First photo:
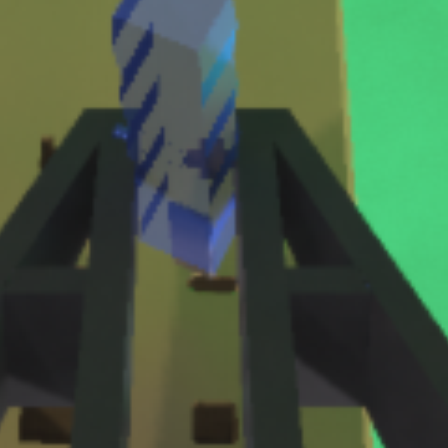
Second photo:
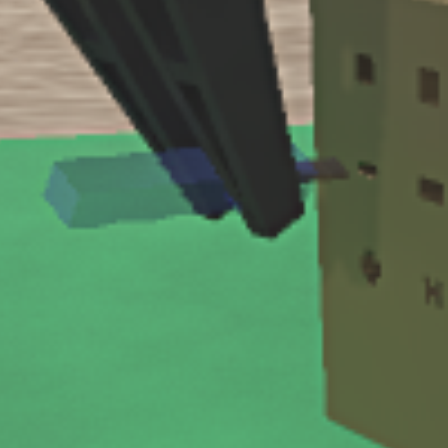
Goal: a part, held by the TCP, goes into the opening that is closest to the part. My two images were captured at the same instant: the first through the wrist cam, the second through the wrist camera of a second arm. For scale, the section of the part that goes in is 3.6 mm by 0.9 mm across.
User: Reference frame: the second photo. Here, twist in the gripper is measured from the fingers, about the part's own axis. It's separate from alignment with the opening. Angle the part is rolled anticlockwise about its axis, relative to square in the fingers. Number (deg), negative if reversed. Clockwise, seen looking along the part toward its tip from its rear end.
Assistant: -26

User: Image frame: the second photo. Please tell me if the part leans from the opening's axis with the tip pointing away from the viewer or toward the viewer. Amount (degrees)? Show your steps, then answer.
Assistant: Tip at x=341, y=168
30 mm back along its center line: x=135, y=187
If it were straight, that would be at x=122, y=214
The difference has a component of 15.1 px toward the viewer
At about 3.94 px/mm, that's 15.1 / 3.94 = 3.8 mm
Its rear end leans asin(3.8 / 30) = 7° that way, so its tip points away from the viewer
Answer: 7° away

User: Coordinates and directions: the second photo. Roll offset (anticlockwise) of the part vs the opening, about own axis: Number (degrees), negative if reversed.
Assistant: -26

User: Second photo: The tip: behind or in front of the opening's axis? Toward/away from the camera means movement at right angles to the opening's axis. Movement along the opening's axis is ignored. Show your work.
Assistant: The second photo: tip at x=341, y=168, opening at x=367, y=169
The first photo: tip at x=193, y=266, opening at x=213, y=283
Let g be the gap along the axis, d the offset away from the second photo's camera, and s the offset downward in the second photo
s ≈ -0.8 mm
In the second photo it looks 3.1 mm out along the axis: 0.84 g + 0.54 d = 3.1
In the first photo it looks -1.8 mm across the axis (right is positive): 0.91 d - 0.42 s = -1.8
Solving: g = 5.2 mm, d = -2.3 mm
Answer: in front

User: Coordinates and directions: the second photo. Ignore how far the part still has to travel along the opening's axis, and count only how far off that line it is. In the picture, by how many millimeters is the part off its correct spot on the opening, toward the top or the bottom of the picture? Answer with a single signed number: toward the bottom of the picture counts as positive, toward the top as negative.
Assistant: -0.8 mm

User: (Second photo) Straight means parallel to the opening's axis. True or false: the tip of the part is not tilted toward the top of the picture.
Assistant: True

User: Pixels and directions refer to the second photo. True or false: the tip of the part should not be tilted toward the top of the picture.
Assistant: False
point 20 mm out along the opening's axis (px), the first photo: x=231, y=147
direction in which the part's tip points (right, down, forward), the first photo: [0.04, 0.53, 0.85]
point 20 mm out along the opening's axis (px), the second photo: x=227, y=198
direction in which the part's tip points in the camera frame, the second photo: [0.68, -0.18, 0.71]
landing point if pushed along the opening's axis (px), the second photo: x=376, y=160
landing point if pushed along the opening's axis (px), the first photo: x=190, y=298

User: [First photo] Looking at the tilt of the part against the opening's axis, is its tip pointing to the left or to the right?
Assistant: right

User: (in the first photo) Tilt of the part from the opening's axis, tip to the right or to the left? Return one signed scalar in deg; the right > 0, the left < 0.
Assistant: 5

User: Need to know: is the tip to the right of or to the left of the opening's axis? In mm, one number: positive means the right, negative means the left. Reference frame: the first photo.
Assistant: -1.8

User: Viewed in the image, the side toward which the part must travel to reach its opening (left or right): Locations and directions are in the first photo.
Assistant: Right

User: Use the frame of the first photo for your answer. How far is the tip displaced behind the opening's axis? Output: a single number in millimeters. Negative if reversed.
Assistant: -1.7
